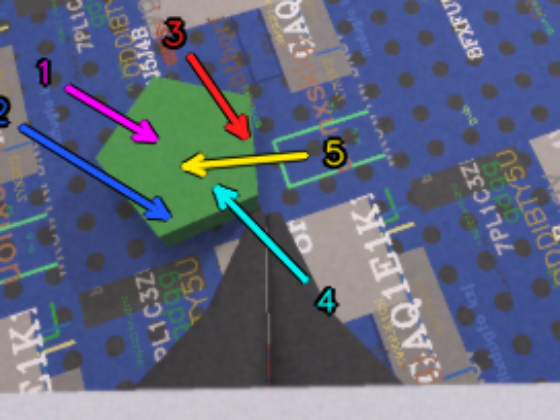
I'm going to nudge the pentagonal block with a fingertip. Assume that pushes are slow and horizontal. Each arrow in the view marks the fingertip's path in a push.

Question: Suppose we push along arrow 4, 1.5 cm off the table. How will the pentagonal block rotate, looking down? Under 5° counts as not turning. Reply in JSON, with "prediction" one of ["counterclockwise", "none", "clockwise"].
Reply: {"prediction": "none"}
